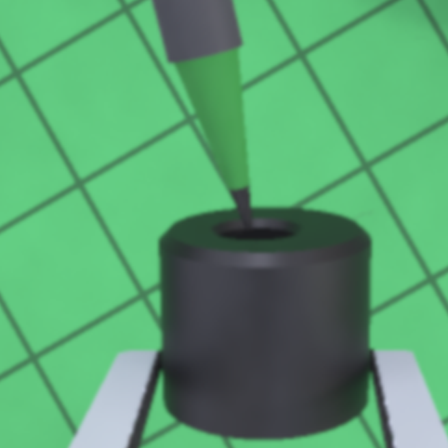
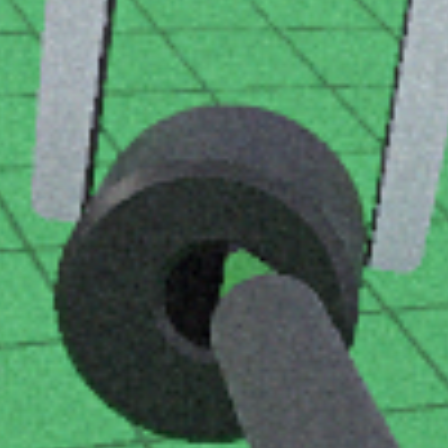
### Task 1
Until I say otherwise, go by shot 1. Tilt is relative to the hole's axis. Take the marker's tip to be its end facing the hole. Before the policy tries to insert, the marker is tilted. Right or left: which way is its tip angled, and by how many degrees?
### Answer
Right, 13 degrees
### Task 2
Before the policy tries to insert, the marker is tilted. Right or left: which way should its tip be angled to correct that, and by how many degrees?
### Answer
Left, 13 degrees
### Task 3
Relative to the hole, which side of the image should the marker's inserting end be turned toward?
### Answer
Left
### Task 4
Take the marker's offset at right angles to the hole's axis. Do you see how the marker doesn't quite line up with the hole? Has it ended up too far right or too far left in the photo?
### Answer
It's ended up too far left.
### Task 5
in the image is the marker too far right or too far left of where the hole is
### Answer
too far left
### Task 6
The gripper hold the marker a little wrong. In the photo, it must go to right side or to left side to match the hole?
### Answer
Right side
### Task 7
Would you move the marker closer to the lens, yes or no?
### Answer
No
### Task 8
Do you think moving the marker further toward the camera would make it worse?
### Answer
Yes
